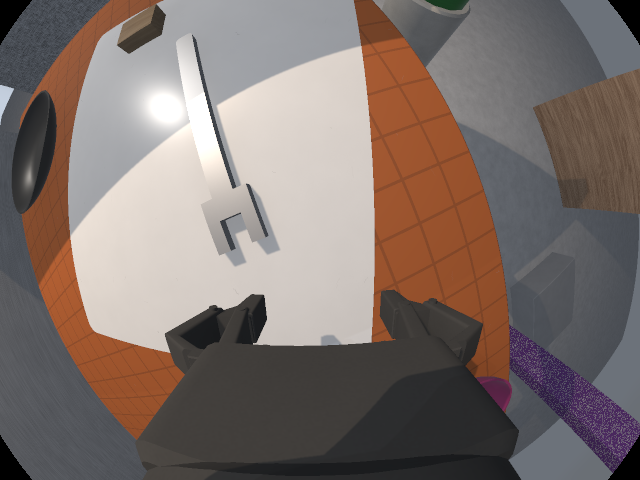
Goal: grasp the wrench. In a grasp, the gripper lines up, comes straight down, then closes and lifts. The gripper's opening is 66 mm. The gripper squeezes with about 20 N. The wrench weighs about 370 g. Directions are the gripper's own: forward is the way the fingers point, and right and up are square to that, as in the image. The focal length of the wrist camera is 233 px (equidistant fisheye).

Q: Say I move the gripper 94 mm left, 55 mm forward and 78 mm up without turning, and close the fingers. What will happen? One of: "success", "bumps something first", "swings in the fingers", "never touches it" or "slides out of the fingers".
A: bumps something first

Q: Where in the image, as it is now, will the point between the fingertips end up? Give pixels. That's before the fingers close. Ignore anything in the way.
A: (204, 186)
